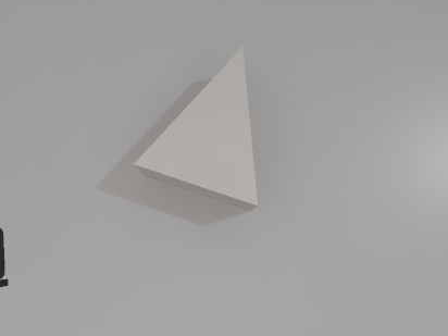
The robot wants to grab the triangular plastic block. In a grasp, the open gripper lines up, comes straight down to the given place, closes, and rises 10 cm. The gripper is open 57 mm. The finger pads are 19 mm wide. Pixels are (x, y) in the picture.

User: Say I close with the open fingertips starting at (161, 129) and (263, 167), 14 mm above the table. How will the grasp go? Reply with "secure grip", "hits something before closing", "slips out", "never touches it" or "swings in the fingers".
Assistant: secure grip
